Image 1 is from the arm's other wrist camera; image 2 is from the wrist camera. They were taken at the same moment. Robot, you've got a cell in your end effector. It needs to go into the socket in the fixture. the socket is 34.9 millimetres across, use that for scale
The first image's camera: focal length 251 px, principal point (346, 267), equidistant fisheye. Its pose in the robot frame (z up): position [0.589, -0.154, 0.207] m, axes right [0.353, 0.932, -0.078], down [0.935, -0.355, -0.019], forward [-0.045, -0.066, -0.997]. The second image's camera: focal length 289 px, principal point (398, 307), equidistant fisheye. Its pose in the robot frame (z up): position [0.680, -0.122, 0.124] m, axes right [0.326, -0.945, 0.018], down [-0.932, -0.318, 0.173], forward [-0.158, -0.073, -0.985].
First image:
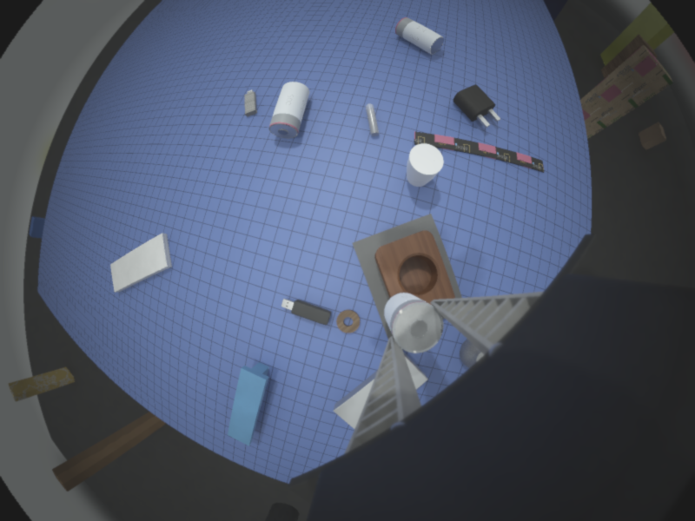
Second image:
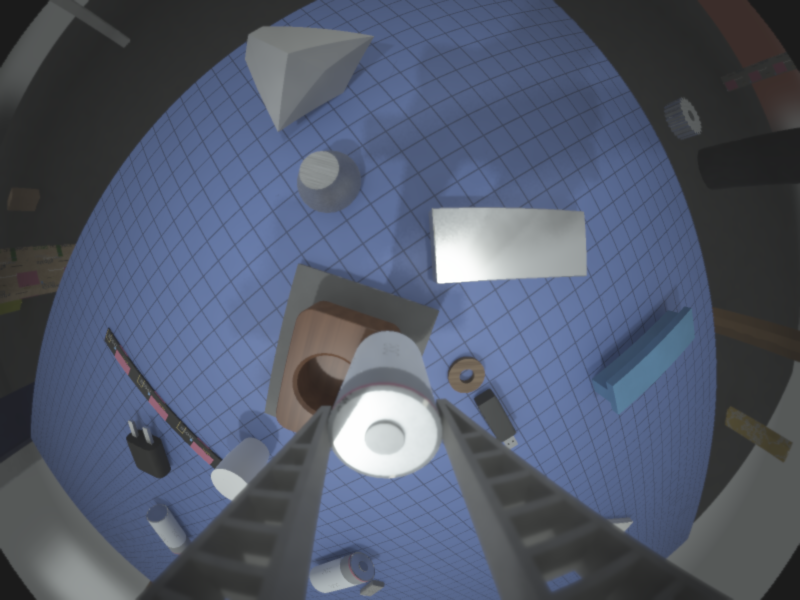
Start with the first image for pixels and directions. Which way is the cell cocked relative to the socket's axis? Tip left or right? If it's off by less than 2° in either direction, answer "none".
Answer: none
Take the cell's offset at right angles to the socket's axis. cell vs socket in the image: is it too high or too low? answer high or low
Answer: low
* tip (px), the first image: (403, 311)
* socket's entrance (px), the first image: (419, 275)
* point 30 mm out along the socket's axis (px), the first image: (427, 275)
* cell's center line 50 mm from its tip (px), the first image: (415, 324)
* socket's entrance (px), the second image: (328, 388)
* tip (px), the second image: (388, 364)
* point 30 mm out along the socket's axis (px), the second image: (313, 418)
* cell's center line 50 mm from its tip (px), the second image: (385, 418)
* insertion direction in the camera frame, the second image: [-0.02, -0.17, 0.98]
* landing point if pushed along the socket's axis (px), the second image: (388, 362)
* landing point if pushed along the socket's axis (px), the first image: (402, 311)
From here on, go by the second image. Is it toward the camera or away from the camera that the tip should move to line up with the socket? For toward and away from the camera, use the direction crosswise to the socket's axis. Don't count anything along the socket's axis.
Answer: away
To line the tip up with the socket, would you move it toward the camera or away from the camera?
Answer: away
